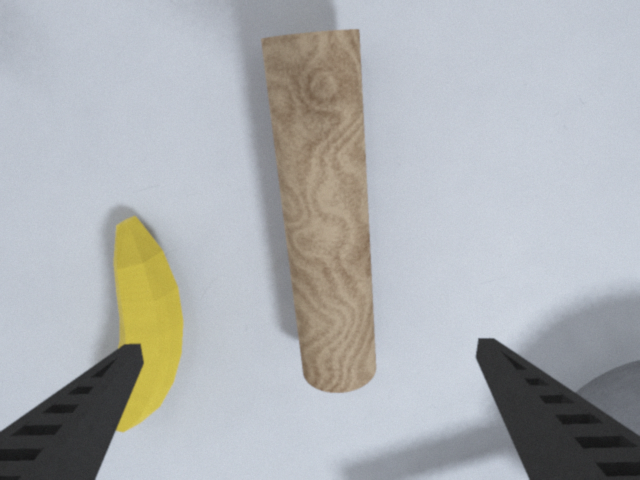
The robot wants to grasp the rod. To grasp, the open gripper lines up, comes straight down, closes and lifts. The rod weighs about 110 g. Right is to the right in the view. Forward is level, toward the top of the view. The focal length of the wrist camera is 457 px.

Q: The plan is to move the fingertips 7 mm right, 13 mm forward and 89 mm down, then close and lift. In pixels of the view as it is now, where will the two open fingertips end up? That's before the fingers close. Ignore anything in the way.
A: (222, 204) and (425, 202)

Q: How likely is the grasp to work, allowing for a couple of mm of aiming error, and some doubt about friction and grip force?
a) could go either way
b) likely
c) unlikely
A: b
